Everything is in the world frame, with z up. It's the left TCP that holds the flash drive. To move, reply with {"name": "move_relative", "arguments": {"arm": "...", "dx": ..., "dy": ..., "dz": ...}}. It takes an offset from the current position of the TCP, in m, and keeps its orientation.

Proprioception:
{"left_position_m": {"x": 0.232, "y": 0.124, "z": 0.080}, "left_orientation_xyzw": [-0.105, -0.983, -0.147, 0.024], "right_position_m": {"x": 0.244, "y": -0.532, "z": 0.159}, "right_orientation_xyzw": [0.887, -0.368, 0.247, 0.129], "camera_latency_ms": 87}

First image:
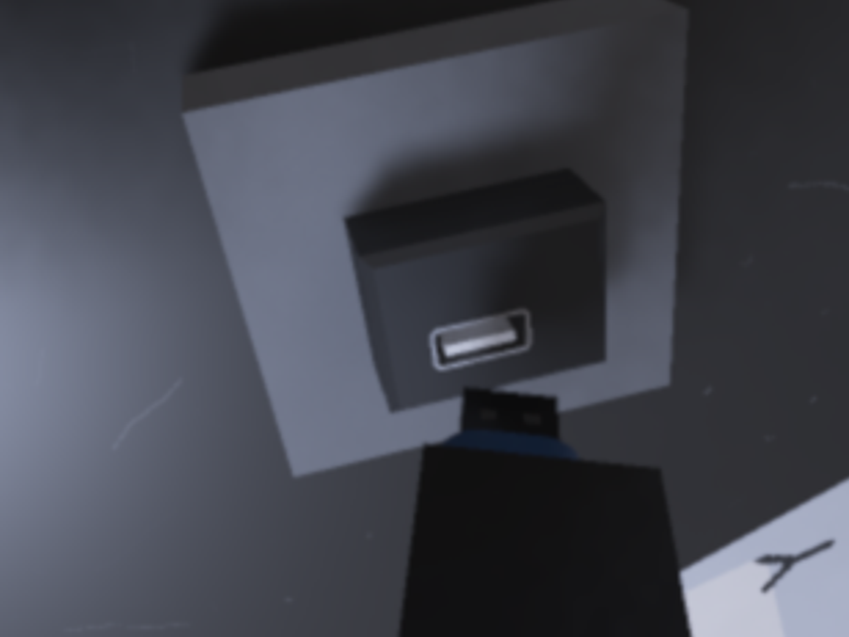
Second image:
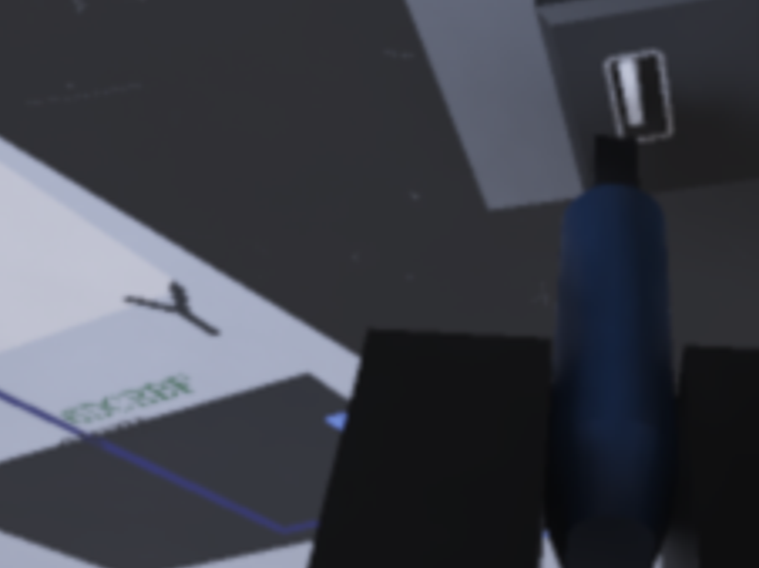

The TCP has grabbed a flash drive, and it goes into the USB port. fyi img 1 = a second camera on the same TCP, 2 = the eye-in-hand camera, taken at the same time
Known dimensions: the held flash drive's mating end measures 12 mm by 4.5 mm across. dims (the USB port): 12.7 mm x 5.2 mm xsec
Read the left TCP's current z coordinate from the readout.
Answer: 0.080 m

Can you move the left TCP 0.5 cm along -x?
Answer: {"name": "move_relative", "arguments": {"arm": "left", "dx": -0.005, "dy": 0.000, "dz": 0.000}}
